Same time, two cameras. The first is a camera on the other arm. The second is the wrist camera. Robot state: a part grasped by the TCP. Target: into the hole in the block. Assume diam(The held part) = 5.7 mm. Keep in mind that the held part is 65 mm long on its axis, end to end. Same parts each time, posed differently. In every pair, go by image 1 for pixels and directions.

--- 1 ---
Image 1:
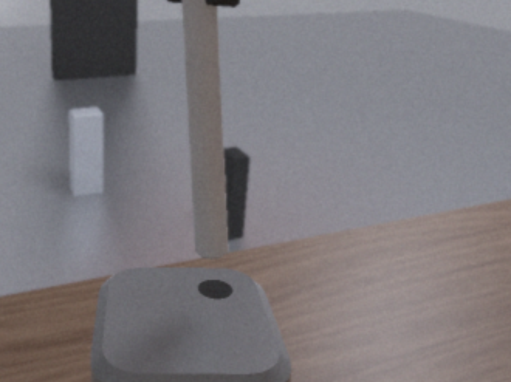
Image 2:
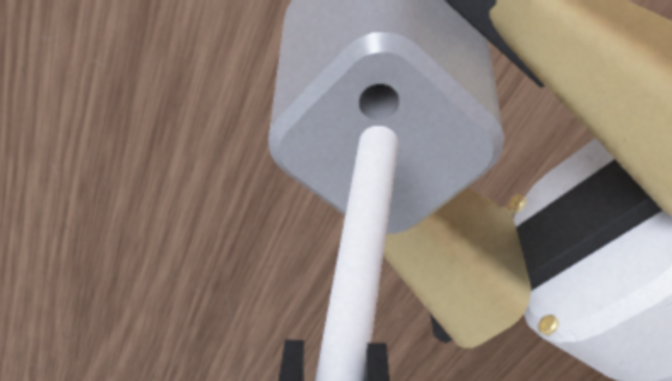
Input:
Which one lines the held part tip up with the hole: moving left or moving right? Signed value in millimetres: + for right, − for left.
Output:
0.8

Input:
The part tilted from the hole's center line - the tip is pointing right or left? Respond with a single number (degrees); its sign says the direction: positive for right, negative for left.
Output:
4.5

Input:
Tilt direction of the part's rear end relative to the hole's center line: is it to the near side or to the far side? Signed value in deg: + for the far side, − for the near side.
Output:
3.6

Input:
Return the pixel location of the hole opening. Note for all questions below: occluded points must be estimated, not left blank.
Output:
(215, 289)

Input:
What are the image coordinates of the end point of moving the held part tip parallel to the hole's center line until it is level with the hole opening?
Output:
(210, 292)

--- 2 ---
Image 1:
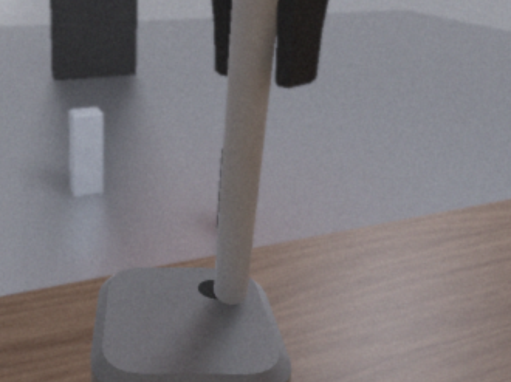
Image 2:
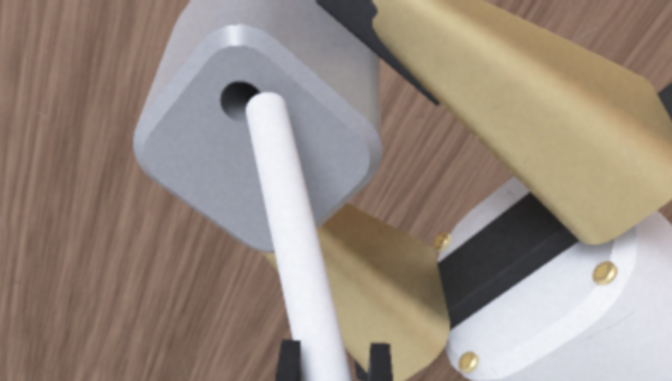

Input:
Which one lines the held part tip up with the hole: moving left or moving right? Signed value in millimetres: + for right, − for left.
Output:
-2.6

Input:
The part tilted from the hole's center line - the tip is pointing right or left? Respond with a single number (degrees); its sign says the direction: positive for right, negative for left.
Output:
-1.4

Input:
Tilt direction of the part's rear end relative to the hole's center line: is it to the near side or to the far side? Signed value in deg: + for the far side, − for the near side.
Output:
-19.2

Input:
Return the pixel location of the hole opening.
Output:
(215, 289)

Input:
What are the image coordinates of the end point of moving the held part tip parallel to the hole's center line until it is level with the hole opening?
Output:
(230, 297)

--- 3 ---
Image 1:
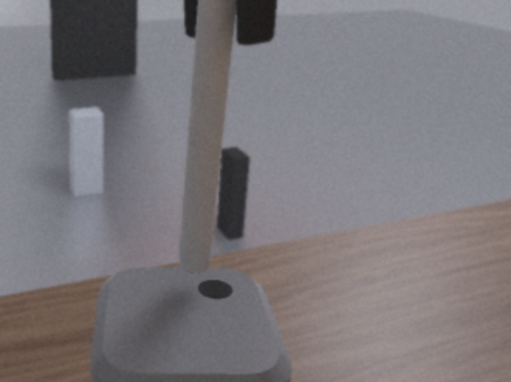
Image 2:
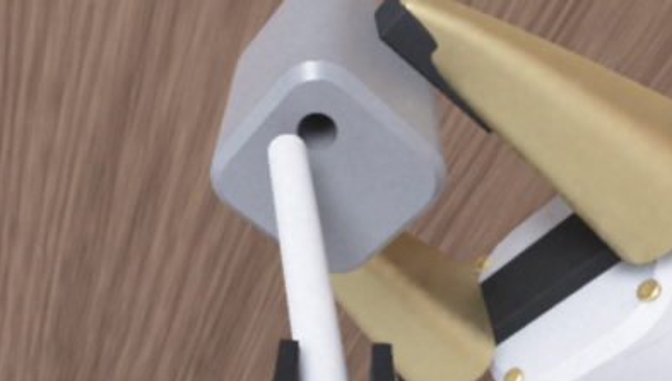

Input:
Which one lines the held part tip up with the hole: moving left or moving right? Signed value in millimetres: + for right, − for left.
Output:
4.0

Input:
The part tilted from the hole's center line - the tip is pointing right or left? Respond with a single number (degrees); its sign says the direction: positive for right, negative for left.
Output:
-3.1

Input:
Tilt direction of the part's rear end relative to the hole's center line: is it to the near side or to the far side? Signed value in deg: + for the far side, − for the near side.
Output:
-10.2

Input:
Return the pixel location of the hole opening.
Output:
(215, 289)

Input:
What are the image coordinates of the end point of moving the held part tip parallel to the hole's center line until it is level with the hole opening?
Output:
(193, 280)

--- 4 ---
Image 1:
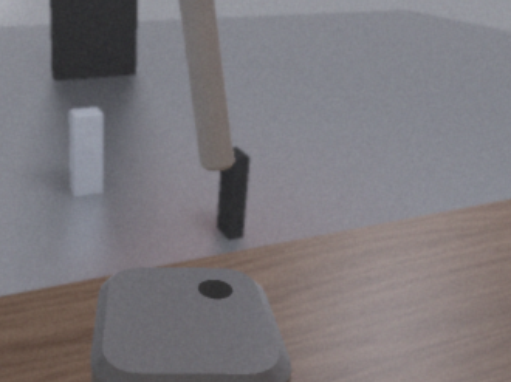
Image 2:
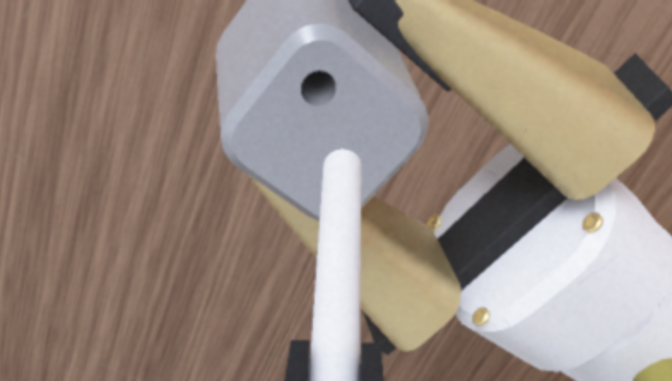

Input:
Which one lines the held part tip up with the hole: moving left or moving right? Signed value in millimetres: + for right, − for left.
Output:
0.3

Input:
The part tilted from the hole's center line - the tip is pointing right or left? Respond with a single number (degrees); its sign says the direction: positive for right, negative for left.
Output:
8.9

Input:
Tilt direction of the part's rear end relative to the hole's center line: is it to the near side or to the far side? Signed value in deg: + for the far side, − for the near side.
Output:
3.5

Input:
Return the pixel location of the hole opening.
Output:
(215, 289)

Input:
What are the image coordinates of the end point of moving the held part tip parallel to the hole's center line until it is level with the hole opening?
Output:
(213, 294)

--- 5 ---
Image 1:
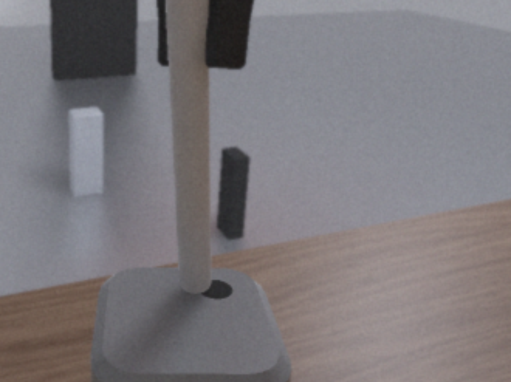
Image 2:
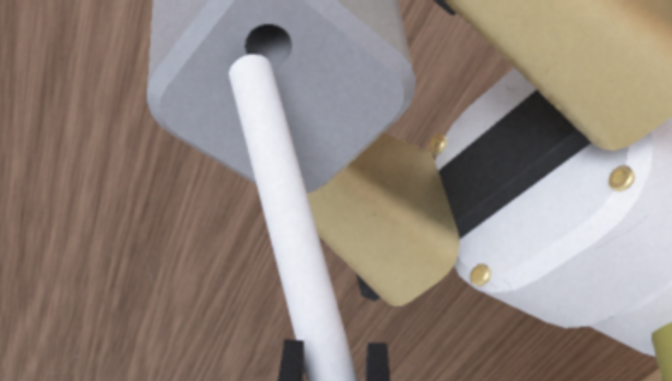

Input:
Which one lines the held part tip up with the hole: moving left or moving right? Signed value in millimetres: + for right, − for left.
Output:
3.5

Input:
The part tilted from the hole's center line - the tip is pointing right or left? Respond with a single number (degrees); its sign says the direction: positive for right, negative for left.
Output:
2.0

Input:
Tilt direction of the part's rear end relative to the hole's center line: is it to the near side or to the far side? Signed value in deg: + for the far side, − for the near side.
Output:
-17.1

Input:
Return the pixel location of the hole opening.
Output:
(215, 289)

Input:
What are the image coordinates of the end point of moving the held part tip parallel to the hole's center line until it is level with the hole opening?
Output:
(195, 287)
